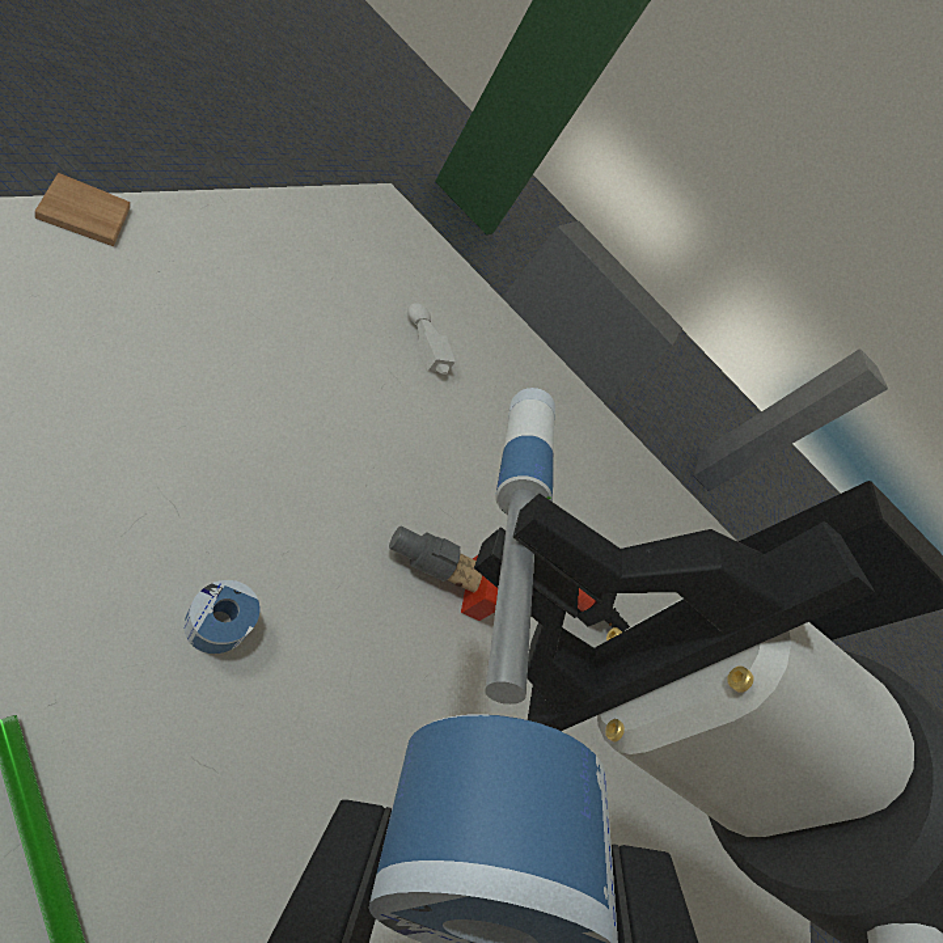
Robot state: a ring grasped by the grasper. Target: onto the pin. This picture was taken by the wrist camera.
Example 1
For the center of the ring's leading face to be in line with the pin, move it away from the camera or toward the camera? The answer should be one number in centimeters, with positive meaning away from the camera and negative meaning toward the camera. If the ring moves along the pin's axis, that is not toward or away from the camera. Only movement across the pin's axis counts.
0.2
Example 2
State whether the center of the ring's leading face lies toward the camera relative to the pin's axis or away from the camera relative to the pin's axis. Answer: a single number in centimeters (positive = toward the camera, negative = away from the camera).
0.2
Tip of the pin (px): (505, 693)
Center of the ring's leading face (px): (503, 765)
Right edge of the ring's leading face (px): (604, 781)
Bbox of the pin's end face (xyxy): [484, 681, 526, 704]
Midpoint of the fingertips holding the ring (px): (496, 851)
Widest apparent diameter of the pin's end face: 41 px
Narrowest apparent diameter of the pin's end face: 22 px
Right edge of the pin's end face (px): (526, 696)
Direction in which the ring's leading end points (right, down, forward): [0.14, -0.59, 0.80]
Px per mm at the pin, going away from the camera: 3.1
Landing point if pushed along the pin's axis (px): (510, 688)
